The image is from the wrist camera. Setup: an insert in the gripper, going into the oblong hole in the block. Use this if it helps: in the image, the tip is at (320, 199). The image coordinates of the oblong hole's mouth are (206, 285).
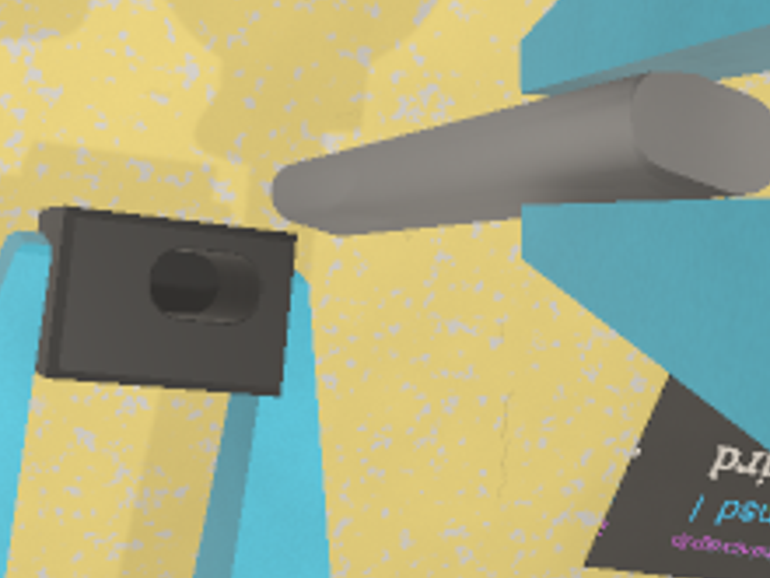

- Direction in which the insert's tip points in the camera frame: [-0.31, 0.08, 0.95]
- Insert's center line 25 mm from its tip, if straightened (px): (387, 194)
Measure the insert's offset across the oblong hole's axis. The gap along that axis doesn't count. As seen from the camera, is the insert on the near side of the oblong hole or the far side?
far
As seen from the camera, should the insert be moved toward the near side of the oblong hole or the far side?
near
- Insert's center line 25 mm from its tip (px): (390, 187)
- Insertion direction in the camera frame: [-0.29, 0.04, 0.96]
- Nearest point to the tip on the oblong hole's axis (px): (210, 286)
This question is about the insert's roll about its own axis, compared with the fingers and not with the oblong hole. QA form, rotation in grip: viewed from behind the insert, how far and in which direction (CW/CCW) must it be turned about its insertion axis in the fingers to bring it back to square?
16° CCW
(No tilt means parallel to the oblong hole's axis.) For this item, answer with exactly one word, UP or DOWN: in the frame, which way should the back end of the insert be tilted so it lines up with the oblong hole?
DOWN
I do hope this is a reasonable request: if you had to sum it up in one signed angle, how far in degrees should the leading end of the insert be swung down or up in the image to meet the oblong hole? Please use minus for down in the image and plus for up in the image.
+2°
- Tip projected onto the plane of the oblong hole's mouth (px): (314, 200)
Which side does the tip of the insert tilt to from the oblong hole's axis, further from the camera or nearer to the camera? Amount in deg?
1° nearer
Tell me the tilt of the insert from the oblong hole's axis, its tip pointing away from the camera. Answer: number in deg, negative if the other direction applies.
-1
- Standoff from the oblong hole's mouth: 2.2 mm
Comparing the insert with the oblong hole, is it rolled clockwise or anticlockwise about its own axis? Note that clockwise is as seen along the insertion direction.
Clockwise
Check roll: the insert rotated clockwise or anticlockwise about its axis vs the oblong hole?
Clockwise
